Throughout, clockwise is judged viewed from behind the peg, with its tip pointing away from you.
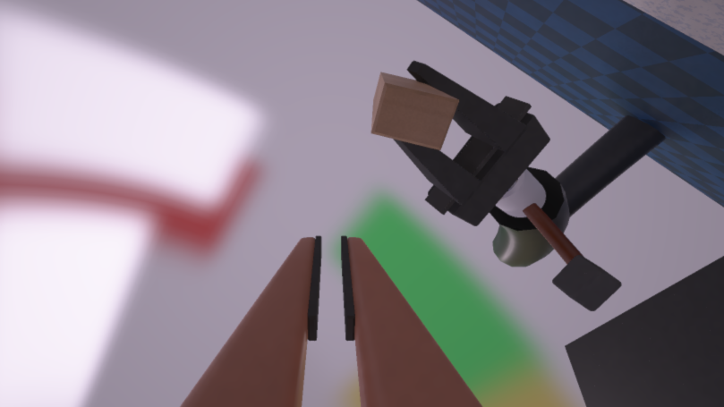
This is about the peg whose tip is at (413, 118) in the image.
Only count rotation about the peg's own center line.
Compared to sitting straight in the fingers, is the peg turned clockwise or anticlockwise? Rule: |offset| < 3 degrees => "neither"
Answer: Clockwise
